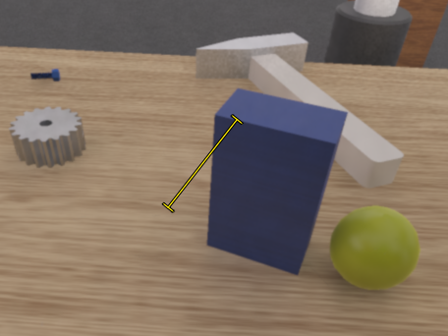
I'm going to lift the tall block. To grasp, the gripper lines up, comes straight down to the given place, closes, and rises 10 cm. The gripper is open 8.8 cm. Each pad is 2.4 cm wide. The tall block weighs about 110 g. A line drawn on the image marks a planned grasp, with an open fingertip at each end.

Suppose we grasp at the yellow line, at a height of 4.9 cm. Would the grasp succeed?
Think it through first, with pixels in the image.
Open fingertips: (168, 207) and (237, 119)
Way in: clear.
The fingers overlap it by 3.2 cm from their tips.
Width at the pads: 2.9 cm
Once gripped, the pads press on it head-on.
Weight: about 110 g
Center of mass: (269, 186), 2.6 cm horizontally from the middle of where it's gripped
The pads can hold that.
Answer: Yes
